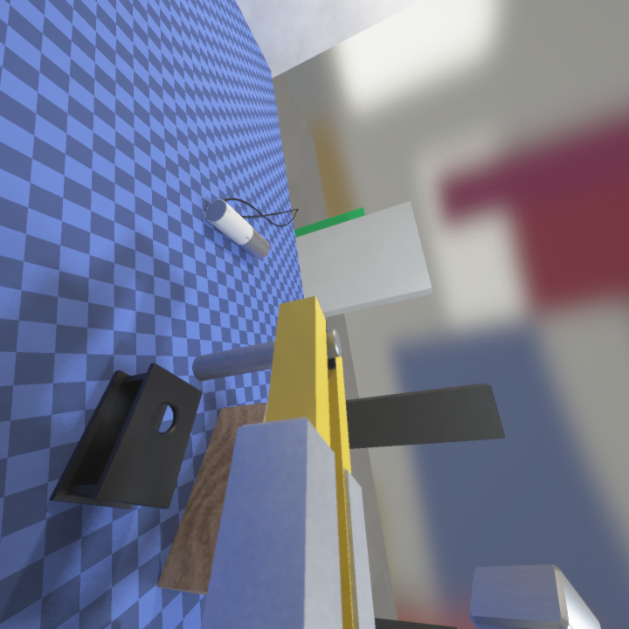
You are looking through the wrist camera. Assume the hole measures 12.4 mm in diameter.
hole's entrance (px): (167, 417)
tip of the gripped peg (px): (199, 368)
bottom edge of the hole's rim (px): (167, 432)
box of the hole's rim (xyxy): [155, 403, 177, 432]
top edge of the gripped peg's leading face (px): (198, 357)
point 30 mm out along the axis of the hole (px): (222, 410)
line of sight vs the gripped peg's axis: 54°
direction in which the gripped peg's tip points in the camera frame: [-0.95, 0.20, 0.22]
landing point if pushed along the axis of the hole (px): (172, 373)
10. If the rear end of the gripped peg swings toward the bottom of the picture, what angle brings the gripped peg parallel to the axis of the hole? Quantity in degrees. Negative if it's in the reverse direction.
0
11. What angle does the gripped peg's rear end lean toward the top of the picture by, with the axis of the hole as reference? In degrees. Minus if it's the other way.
0
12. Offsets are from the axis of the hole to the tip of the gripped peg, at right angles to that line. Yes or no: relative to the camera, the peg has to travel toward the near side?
Yes
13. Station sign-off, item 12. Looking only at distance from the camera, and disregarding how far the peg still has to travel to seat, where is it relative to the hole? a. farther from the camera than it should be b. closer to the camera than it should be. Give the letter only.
a
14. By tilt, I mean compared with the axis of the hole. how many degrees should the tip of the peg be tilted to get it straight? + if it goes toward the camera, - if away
-5°
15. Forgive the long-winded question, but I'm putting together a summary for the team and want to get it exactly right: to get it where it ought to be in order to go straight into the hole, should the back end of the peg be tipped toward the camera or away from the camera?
Toward
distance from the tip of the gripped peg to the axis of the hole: 19.7 mm
